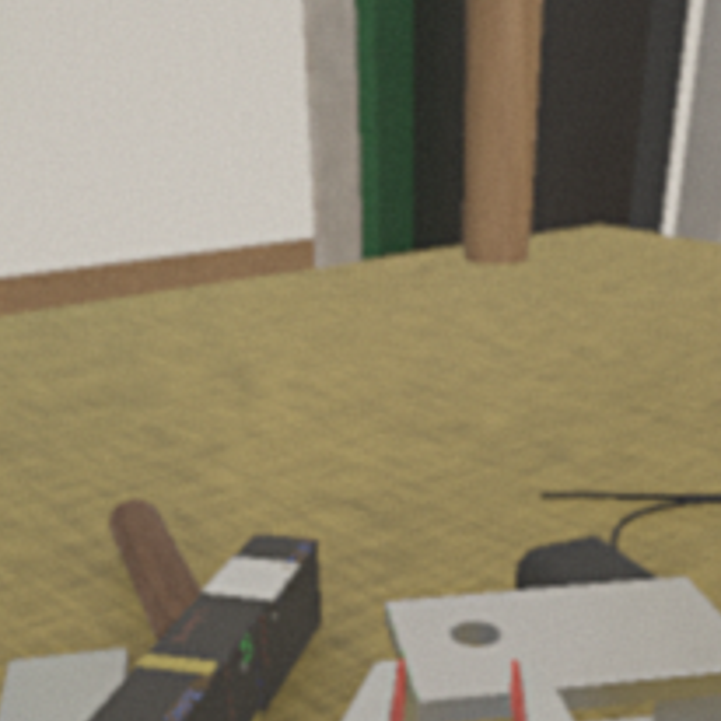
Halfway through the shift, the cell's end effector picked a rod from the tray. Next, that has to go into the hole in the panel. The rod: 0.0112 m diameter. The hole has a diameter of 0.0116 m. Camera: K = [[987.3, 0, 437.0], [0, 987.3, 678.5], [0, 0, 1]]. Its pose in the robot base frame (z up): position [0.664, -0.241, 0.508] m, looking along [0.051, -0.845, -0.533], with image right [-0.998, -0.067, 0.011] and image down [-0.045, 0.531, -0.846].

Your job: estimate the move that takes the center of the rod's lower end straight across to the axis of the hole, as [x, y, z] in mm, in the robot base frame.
[1.3, -5.6, 0.0]
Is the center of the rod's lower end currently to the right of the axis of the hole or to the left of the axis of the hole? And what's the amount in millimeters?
right, 1 mm
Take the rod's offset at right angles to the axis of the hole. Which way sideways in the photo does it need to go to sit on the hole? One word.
left
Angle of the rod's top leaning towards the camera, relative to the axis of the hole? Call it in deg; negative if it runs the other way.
2
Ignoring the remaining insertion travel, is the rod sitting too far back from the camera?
No.
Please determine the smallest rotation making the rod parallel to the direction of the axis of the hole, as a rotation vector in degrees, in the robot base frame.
[2, 0, 0]
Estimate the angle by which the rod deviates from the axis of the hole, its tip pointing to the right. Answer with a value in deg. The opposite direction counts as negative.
0
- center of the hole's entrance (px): (475, 633)
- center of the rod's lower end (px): (496, 257)
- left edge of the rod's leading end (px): (463, 257)
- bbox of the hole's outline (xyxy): [449, 620, 501, 647]
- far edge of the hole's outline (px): (476, 620)
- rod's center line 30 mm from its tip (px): (503, 51)
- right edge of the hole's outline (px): (502, 634)
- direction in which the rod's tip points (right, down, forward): [0.00, 0.82, 0.57]
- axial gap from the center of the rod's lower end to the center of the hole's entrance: 77 mm
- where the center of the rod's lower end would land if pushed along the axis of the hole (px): (480, 646)
